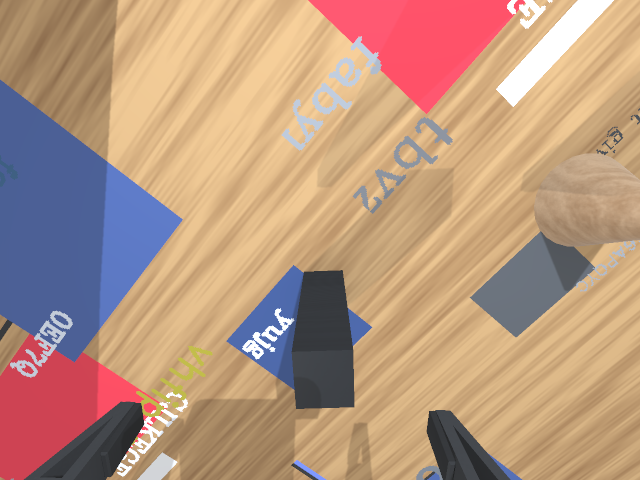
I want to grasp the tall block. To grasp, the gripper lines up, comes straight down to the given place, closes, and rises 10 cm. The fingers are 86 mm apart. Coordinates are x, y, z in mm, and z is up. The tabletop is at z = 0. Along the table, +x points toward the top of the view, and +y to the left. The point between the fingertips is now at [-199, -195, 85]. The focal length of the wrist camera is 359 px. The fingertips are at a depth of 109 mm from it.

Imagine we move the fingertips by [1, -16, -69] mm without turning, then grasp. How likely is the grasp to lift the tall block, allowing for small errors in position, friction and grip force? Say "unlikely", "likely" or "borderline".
likely

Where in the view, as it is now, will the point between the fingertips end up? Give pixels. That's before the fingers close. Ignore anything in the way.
[332, 309]
